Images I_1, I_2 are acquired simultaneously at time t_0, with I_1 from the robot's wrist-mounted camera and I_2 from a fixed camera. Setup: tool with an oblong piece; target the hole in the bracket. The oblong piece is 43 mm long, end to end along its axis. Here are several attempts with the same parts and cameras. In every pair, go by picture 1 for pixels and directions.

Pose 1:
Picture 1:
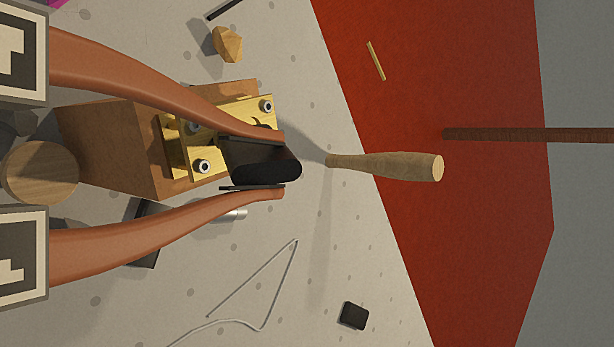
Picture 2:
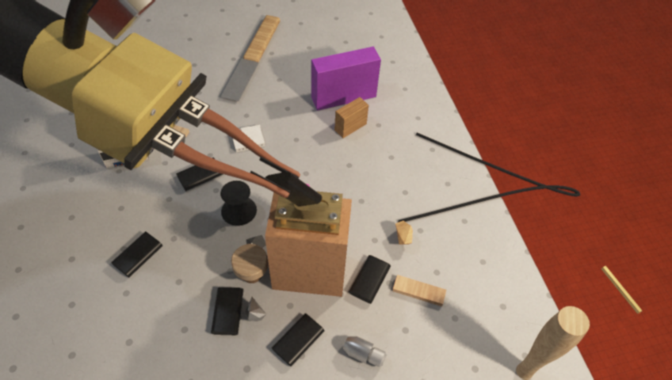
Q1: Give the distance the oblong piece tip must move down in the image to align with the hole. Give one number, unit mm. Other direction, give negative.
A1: -0.8

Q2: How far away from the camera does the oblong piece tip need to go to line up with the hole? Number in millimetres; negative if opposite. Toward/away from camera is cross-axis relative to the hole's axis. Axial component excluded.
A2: 1.8

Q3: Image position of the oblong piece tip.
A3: [245, 135]

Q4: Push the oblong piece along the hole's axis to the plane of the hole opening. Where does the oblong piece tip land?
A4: [235, 135]

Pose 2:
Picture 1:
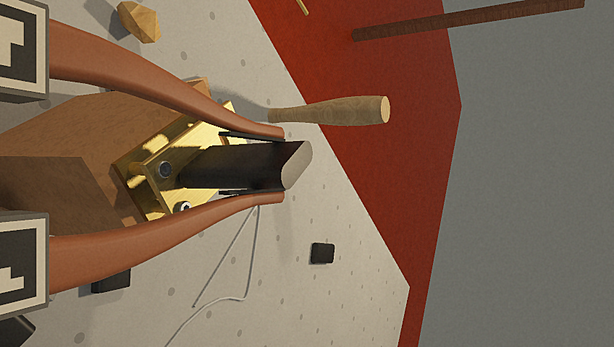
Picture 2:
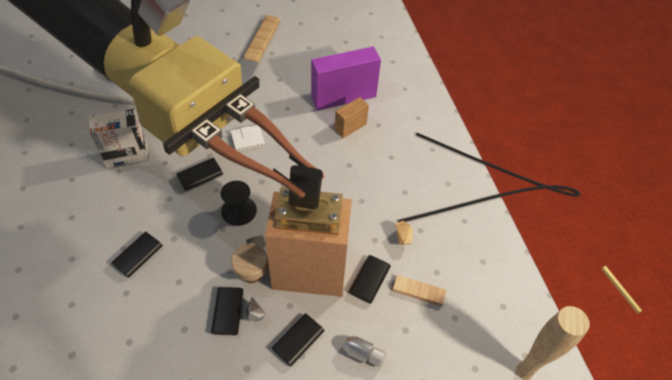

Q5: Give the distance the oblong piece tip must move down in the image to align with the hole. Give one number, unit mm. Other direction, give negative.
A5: -3.4

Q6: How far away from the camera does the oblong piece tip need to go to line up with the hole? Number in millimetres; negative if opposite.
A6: 5.4

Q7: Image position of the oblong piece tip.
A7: [200, 166]

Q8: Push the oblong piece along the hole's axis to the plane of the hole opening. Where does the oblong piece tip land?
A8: [198, 166]

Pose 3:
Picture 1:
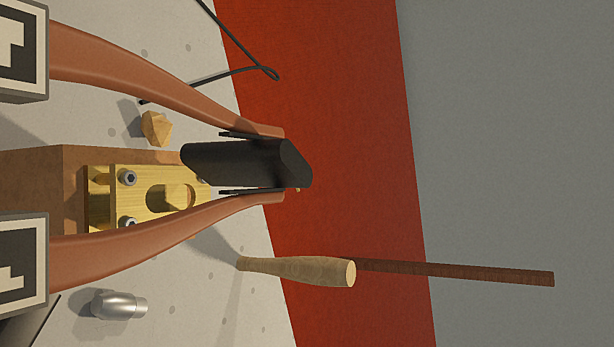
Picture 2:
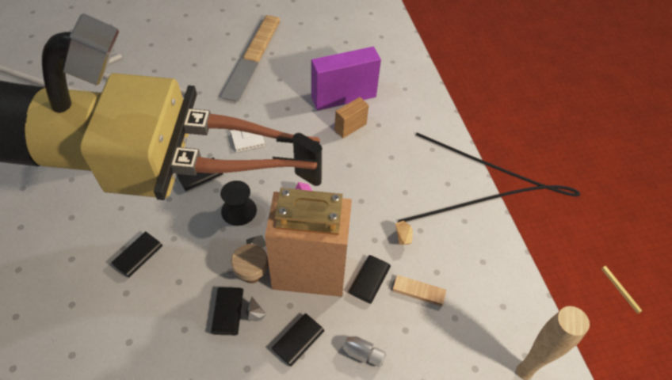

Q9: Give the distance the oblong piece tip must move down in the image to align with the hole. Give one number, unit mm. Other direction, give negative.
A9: 12.8

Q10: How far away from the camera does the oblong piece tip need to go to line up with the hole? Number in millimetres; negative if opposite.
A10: 4.1

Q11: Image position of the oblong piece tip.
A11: [201, 165]

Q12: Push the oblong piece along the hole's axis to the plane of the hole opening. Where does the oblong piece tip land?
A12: [164, 167]

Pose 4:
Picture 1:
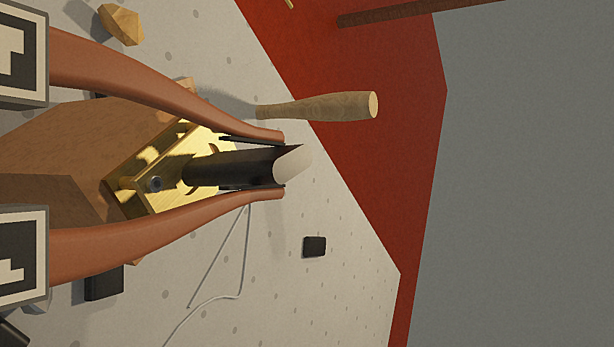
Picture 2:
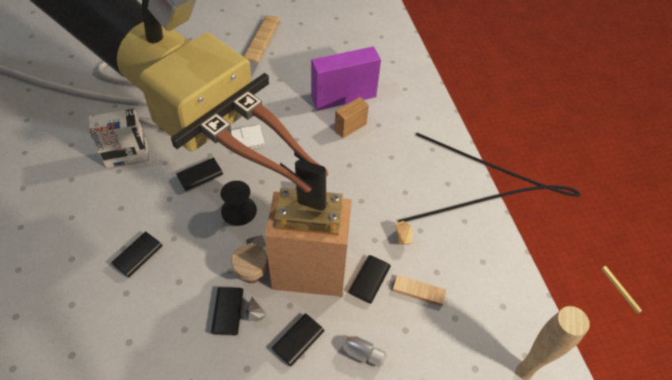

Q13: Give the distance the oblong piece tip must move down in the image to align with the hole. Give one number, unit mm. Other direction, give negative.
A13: -0.1

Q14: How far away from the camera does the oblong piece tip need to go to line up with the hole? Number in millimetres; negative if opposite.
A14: -0.4

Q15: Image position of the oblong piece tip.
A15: [205, 168]

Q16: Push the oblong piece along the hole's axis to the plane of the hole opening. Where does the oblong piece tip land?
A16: [200, 168]

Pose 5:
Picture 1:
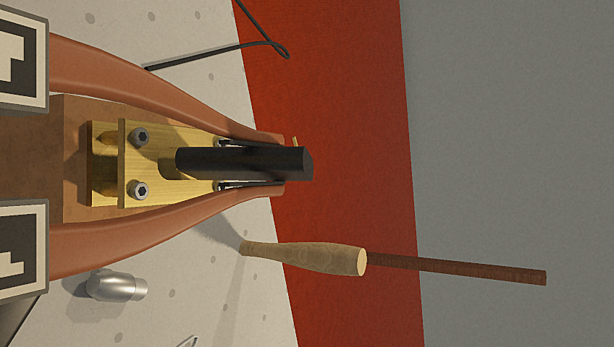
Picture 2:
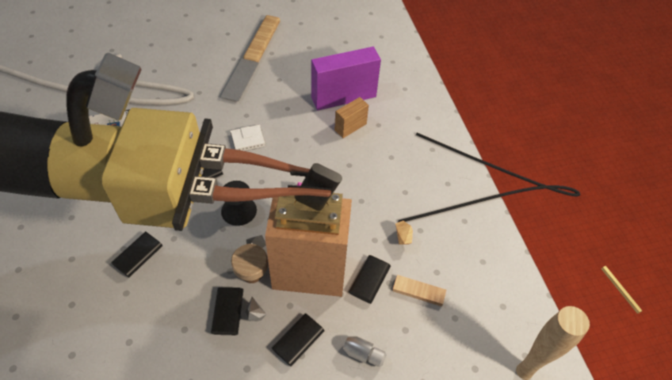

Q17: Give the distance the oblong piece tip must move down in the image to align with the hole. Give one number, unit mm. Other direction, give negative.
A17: 0.0

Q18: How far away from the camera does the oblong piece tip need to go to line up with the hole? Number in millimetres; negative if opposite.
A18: 2.1

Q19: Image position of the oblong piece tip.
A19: [190, 164]

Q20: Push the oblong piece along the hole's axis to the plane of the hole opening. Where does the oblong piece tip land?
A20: [182, 164]
